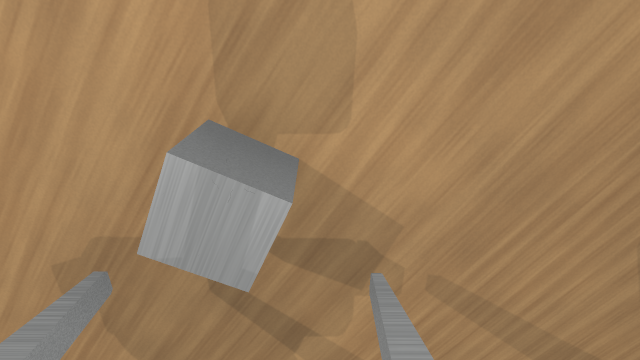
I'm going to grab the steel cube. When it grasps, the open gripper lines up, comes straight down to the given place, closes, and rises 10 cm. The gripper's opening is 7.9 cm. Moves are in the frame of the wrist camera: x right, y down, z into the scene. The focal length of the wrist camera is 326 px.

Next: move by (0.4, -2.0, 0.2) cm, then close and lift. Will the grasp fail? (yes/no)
no

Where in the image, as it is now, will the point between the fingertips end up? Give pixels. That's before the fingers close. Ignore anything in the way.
(254, 214)
